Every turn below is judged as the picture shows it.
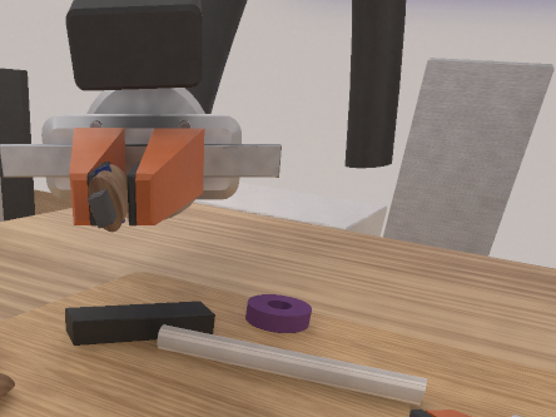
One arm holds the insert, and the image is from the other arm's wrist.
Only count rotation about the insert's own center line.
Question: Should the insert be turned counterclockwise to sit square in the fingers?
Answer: no
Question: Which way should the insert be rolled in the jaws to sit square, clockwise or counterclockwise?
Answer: clockwise
